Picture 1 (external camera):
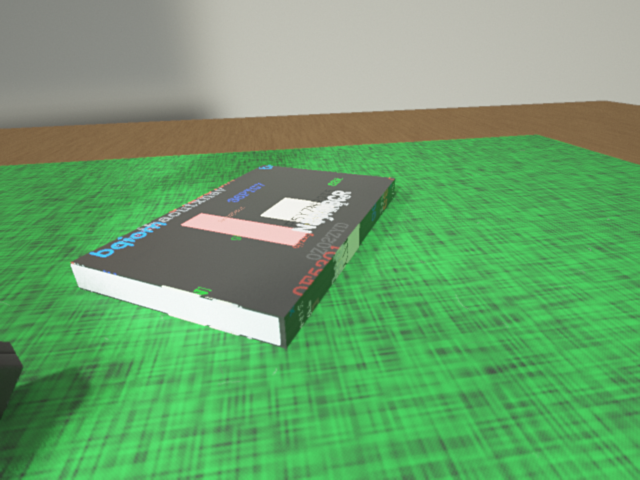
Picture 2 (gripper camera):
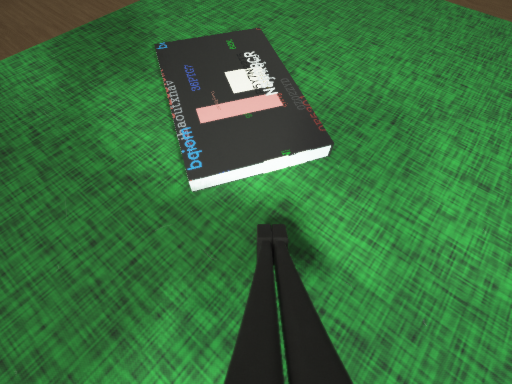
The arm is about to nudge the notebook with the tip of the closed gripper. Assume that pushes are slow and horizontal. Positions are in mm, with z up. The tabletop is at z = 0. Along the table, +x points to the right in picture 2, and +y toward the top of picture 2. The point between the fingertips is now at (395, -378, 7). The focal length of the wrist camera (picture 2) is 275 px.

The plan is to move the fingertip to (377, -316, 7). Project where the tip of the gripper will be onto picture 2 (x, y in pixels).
(239, 146)

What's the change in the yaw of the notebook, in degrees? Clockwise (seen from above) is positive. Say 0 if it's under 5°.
0
